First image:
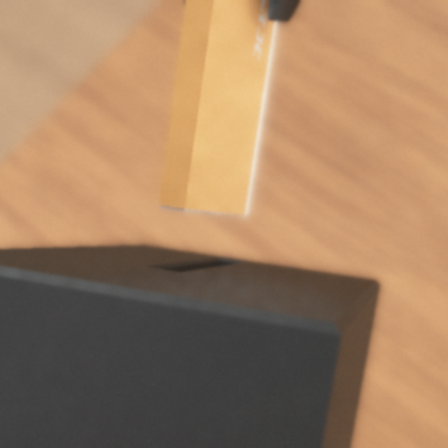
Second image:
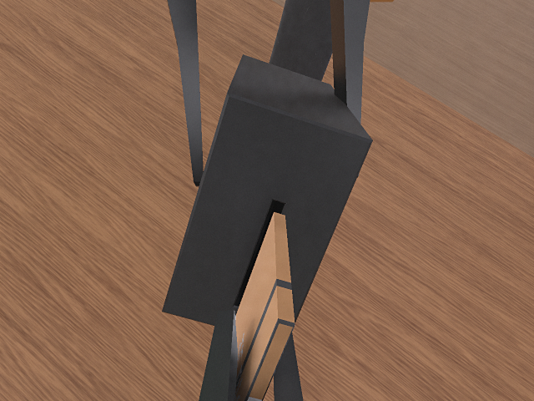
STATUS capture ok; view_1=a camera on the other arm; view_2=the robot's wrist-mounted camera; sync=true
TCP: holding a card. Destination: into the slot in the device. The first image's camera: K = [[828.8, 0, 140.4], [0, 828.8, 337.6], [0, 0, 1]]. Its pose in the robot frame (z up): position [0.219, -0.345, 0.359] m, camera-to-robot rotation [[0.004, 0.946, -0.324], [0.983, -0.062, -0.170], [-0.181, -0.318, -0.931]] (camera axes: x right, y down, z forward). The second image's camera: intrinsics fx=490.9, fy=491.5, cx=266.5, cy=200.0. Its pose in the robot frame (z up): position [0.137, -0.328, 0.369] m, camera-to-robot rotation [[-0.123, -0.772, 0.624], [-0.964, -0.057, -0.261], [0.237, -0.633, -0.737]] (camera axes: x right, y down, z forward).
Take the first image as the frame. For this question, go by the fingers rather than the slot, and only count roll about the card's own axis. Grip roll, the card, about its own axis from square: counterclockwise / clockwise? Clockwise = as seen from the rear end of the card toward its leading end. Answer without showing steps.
Clockwise
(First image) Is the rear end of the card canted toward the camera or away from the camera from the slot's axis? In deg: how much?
0.0°
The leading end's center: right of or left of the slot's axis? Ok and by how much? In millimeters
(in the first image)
Left, 0.1 mm
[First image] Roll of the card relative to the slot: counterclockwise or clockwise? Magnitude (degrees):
0.0°
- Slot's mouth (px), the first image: x=203, y=263
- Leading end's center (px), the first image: x=209, y=213
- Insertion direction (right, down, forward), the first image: [-0.13, 0.98, 0.17]
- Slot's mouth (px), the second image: x=258, y=257
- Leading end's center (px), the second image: x=258, y=269
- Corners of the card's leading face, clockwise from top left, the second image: x=273, y=211, x=285, y=214, x=244, y=322, x=234, y=319
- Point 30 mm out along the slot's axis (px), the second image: x=255, y=363
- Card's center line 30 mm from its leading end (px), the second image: x=255, y=387
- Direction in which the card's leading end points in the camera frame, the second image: [0.00, -0.38, 0.93]
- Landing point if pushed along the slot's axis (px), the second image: x=258, y=257
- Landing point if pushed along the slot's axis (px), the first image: x=202, y=263
